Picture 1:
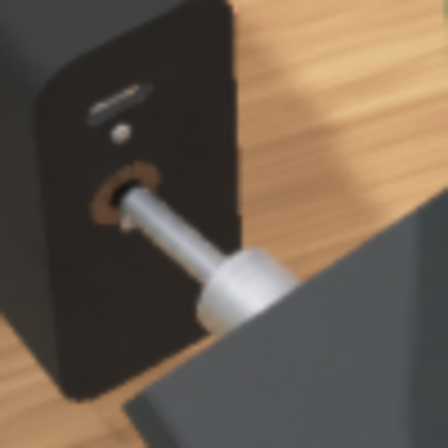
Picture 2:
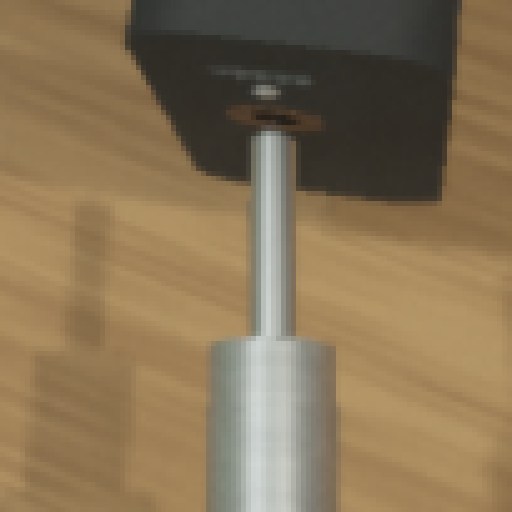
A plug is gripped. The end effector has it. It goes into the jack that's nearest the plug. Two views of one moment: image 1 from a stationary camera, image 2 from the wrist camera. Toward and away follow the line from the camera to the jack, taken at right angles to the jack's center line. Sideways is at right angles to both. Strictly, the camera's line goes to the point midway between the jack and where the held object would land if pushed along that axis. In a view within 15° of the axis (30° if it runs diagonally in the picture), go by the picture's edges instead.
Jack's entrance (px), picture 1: (125, 194)
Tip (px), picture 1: (131, 198)
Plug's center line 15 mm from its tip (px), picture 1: (216, 272)
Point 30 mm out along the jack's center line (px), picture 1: (272, 372)
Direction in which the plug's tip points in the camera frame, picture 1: [-0.67, -0.50, 0.55]
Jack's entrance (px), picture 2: (274, 118)
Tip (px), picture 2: (272, 132)
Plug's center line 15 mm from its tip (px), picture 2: (272, 310)
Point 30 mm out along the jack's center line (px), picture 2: (229, 486)
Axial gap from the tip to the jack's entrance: 1.4 mm
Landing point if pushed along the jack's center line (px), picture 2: (274, 117)
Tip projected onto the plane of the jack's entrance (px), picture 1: (124, 191)
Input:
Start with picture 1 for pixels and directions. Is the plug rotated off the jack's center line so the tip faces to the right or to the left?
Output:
Left
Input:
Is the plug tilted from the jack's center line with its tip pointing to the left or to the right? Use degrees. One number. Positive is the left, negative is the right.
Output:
+8
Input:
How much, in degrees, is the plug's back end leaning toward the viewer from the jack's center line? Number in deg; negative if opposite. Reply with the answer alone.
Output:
0
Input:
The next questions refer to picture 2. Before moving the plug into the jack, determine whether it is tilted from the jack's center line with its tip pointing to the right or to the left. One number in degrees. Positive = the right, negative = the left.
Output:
-7
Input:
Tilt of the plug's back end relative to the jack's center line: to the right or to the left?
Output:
Right
